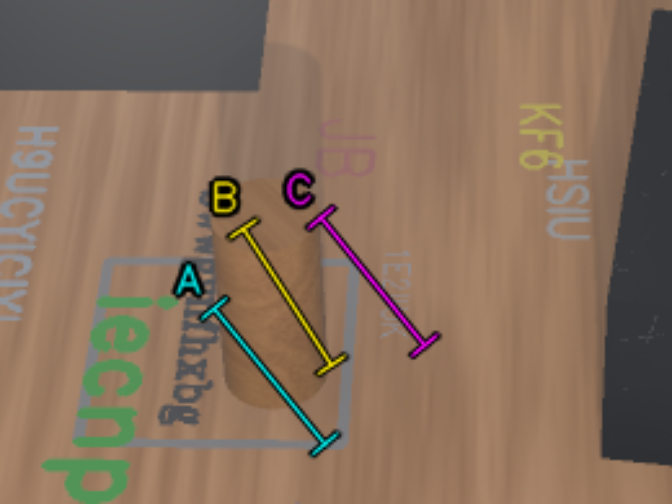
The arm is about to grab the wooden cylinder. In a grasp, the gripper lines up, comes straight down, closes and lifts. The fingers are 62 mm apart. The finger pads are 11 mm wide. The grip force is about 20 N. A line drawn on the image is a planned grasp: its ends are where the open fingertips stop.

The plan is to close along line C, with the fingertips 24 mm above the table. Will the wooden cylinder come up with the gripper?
No
